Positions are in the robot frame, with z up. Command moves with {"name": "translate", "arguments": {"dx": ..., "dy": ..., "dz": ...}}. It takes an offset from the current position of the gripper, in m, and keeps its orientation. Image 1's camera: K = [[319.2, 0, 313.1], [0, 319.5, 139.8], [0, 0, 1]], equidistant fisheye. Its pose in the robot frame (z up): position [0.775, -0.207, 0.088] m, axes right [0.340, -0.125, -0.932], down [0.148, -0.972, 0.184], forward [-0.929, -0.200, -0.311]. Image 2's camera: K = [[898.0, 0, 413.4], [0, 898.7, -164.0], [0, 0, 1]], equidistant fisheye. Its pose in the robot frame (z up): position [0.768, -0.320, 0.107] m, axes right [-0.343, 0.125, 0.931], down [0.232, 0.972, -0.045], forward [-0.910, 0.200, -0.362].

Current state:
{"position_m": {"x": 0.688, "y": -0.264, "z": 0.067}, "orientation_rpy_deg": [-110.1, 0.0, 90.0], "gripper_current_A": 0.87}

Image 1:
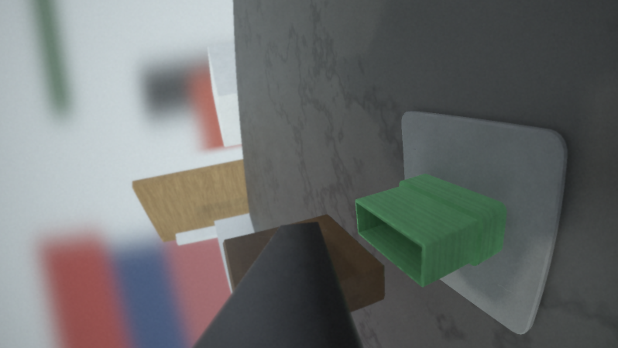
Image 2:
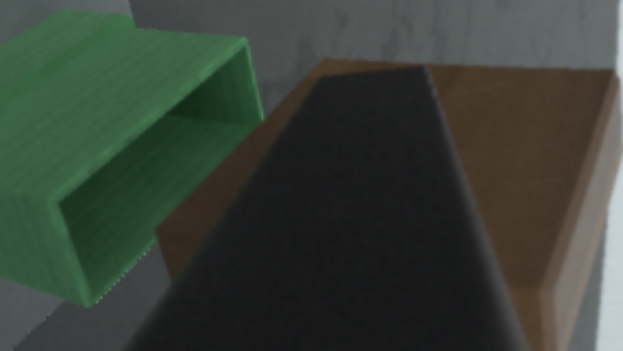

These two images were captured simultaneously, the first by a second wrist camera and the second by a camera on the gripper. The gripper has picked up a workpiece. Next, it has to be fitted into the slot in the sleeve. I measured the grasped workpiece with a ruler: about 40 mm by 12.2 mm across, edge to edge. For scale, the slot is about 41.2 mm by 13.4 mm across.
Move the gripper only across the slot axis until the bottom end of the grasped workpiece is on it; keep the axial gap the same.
{"name": "translate", "arguments": {"dx": -0.001, "dy": 0.000, "dz": 0.000}}

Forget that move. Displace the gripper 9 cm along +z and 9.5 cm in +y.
{"name": "translate", "arguments": {"dx": 0.000, "dy": 0.095, "dz": 0.090}}
